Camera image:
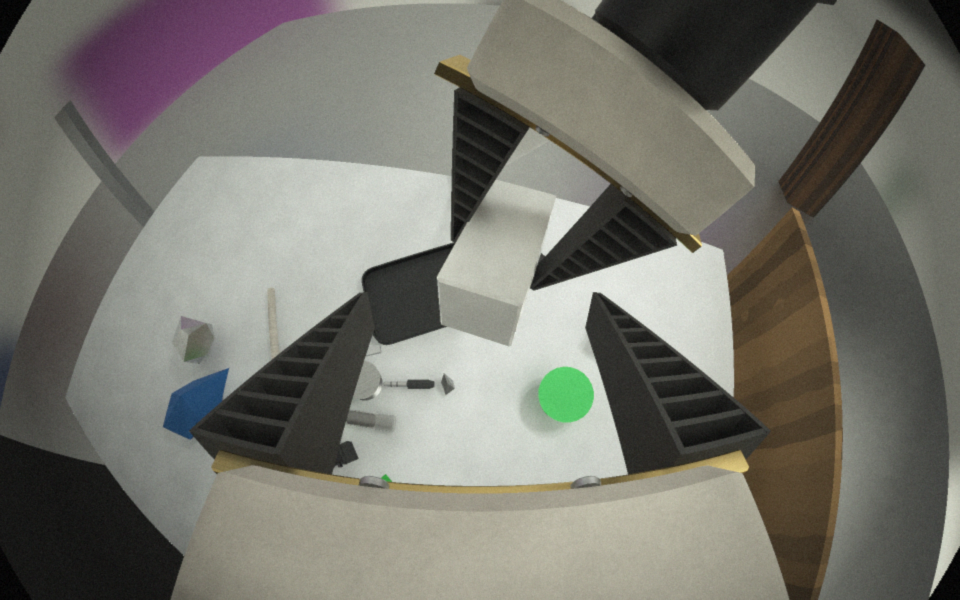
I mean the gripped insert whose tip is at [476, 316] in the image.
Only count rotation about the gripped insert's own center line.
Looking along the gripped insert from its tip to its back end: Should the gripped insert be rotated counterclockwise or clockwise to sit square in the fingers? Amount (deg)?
22 degrees clockwise
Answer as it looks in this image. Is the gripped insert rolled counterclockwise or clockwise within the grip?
counterclockwise
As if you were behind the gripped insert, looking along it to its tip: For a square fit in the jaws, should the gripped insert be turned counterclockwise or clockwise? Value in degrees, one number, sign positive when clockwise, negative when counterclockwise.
-22
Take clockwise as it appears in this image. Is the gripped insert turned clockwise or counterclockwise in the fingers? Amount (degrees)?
22 degrees counterclockwise
